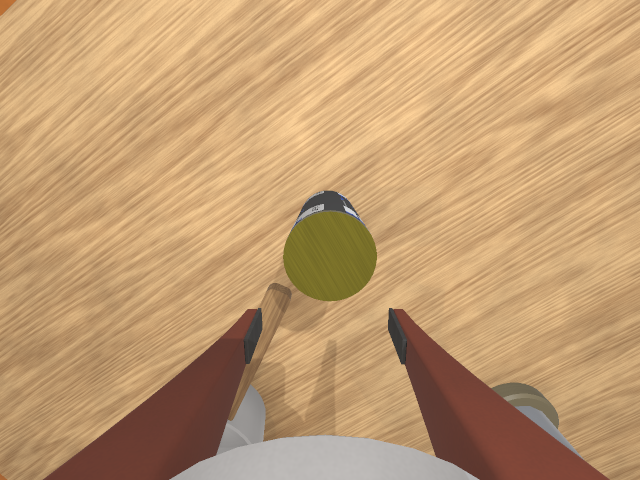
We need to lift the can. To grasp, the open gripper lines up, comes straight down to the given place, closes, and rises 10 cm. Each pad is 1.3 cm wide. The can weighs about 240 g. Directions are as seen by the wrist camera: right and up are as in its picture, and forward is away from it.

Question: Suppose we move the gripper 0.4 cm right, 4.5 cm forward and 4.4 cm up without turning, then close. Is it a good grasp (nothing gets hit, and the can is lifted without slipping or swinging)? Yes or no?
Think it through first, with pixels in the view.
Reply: Open fingertips: [280, 238] and [379, 237]
Their height above the table: 9.4 cm
Way in: clear.
The fingers overlap it by 4.0 cm from their tips.
Width at the pads: 5.2 cm
Once gripped, the pads press on it head-on.
Weight: about 240 g
Center of mass: [328, 232], 0.2 cm horizontally from the middle of where it's gripped
The pads can hold that.
Answer: Yes
